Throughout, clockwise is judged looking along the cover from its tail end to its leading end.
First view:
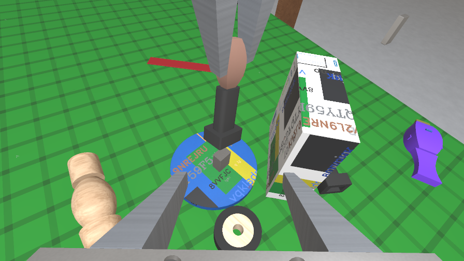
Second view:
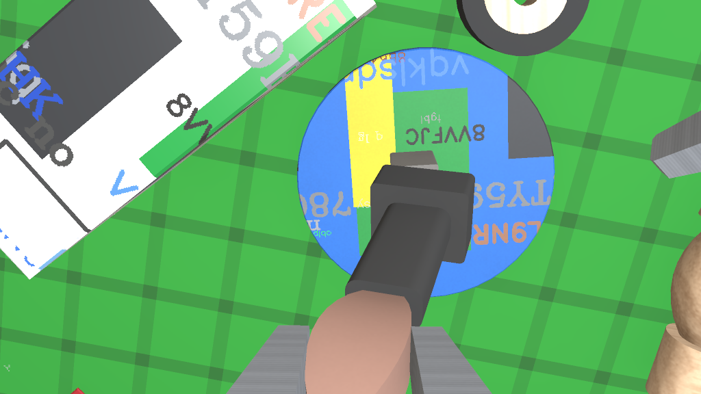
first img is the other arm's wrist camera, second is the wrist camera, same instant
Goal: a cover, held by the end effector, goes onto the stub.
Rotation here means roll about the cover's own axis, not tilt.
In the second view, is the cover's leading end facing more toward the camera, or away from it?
Away

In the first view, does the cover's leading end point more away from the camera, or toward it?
Away
